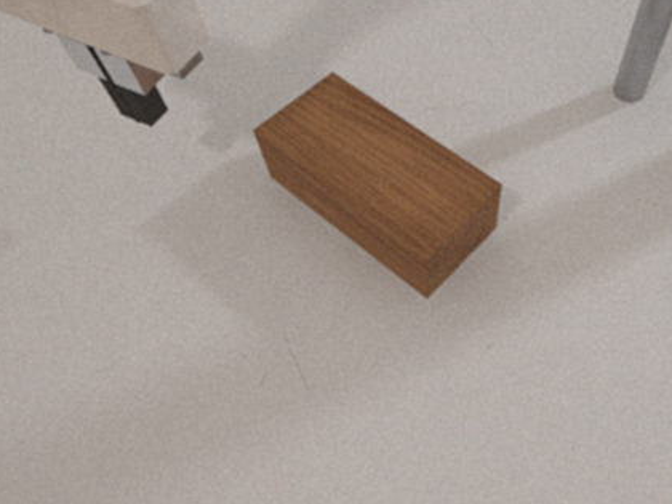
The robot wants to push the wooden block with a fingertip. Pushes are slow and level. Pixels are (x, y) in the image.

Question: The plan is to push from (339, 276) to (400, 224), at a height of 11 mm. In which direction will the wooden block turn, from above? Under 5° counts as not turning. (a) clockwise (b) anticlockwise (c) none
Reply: b
